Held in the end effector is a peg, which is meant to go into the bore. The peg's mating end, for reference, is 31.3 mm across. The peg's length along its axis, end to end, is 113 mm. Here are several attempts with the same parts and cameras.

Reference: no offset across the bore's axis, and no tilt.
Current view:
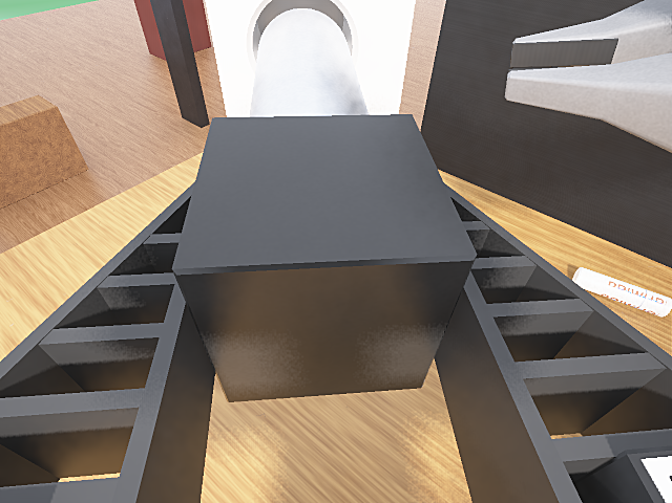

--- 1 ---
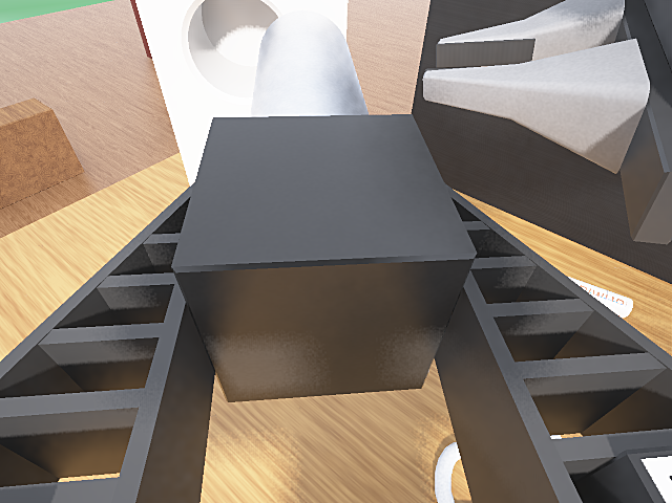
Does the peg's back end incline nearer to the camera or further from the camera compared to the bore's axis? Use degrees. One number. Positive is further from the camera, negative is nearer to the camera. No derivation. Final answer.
0
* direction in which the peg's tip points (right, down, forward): [-0.09, -0.71, 0.70]

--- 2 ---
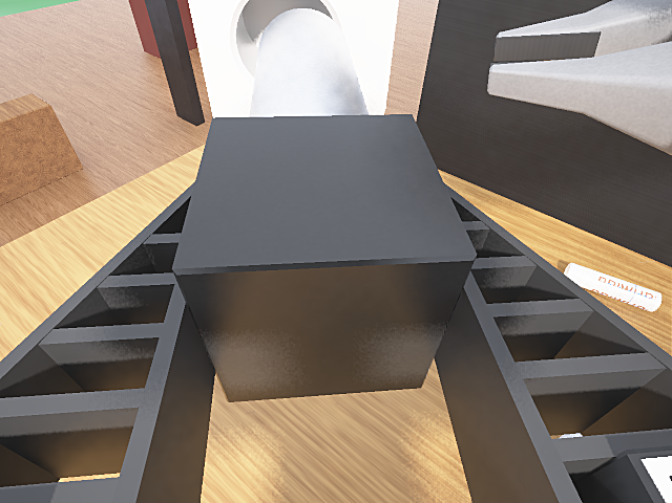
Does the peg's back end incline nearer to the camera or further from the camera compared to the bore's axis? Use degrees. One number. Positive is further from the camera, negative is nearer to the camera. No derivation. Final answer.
0
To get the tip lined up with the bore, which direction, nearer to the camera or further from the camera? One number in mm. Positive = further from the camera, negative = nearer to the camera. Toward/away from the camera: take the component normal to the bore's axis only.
-1.6
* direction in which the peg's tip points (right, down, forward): [-0.09, -0.72, 0.69]

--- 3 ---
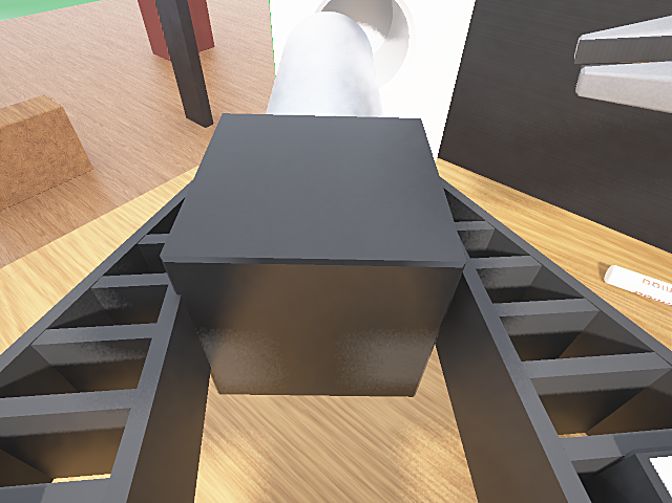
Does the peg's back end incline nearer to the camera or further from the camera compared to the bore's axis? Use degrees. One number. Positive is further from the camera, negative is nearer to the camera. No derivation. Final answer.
-2
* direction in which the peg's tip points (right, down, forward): [0.00, -0.71, 0.70]

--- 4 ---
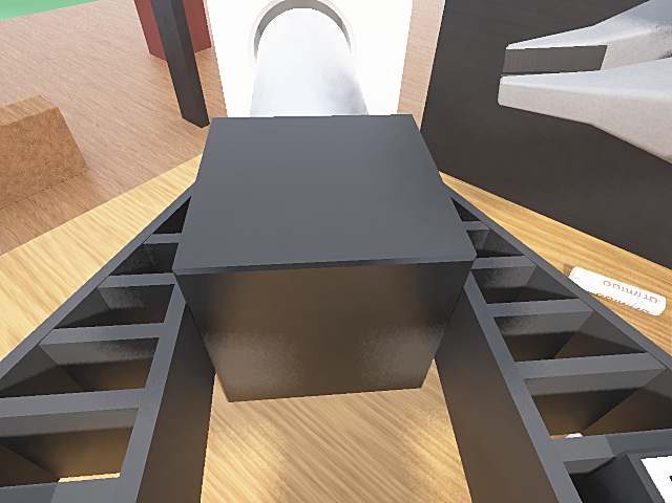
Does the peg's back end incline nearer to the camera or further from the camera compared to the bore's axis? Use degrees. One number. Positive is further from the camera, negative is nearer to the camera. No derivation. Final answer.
0
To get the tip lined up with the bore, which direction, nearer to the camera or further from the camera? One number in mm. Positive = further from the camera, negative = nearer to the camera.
2.7
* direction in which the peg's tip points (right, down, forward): [-0.09, -0.72, 0.69]

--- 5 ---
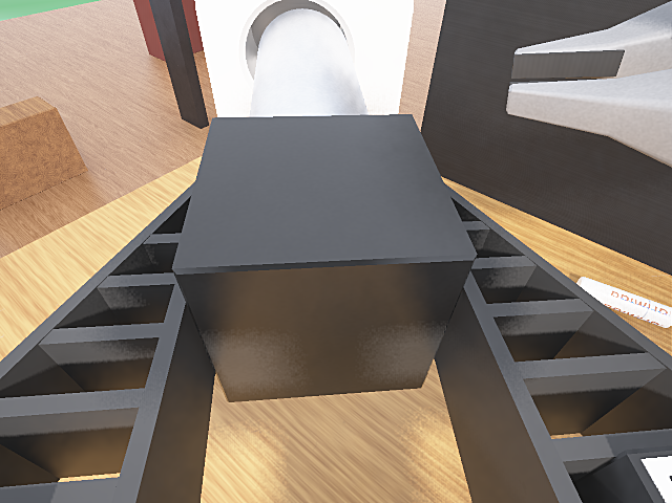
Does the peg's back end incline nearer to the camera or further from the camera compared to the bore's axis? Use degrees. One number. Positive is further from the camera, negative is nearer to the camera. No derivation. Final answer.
0
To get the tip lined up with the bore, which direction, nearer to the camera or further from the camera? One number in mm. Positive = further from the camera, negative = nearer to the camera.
0.5
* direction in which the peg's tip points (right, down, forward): [-0.09, -0.72, 0.69]
